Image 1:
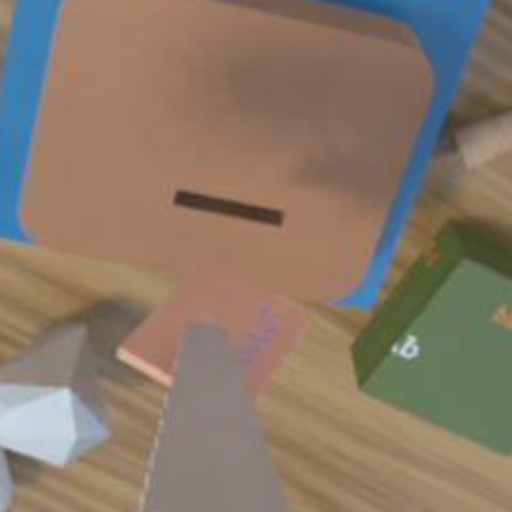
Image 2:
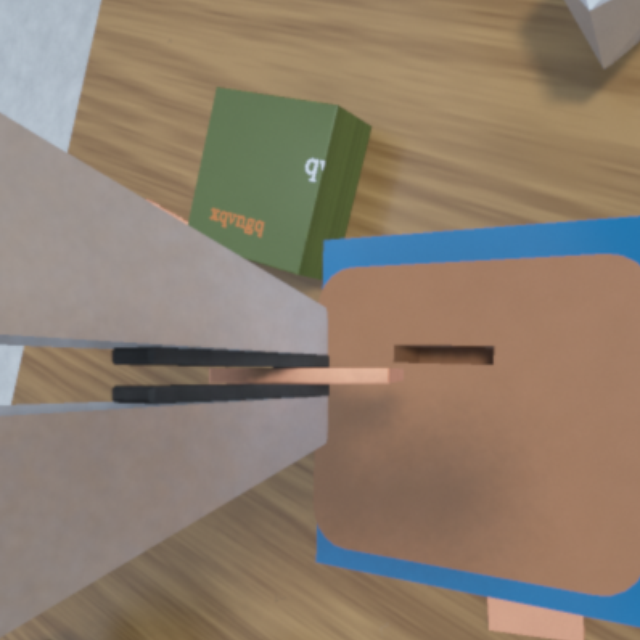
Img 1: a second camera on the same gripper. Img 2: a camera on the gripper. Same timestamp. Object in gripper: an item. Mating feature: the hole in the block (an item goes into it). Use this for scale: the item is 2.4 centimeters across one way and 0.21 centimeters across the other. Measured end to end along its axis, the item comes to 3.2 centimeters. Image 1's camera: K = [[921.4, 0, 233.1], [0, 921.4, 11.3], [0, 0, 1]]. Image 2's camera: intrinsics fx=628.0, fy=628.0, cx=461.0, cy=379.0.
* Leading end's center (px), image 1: (256, 291)
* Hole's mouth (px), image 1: (229, 208)
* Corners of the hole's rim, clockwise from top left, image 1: (176, 189), (286, 211), (281, 227), (172, 204)
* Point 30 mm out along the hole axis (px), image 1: (233, 292)
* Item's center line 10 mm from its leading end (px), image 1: (234, 317)
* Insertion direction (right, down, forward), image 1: [-0.03, -0.37, 0.93]
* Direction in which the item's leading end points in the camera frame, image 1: [0.43, -0.23, 0.87]
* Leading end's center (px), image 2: (338, 374)
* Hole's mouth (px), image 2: (441, 354)
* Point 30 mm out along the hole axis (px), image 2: (368, 349)
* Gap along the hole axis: 34.7 mm
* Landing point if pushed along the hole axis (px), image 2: (428, 375)
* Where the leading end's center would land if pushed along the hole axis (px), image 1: (248, 193)
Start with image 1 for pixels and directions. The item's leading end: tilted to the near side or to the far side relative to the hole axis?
Far side
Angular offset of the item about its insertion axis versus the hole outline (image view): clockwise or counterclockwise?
counterclockwise
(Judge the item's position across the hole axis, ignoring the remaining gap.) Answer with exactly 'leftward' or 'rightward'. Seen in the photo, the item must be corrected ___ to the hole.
leftward
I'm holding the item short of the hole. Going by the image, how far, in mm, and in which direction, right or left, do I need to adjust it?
4.6 mm, left
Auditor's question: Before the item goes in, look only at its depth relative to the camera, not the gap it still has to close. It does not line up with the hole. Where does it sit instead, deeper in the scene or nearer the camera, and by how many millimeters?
Nearer the camera, 3.6 mm
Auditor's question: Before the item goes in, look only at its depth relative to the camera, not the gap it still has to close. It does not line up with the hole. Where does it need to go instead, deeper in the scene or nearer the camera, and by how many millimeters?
Deeper in the scene, 3.6 mm
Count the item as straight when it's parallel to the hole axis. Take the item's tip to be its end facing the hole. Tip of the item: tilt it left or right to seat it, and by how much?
Left by 27°
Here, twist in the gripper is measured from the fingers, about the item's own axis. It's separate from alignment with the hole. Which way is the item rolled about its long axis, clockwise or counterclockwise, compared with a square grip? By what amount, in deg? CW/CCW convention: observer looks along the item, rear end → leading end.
0°
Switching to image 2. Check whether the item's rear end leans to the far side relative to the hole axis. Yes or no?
No
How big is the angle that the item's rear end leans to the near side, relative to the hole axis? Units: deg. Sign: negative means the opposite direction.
28
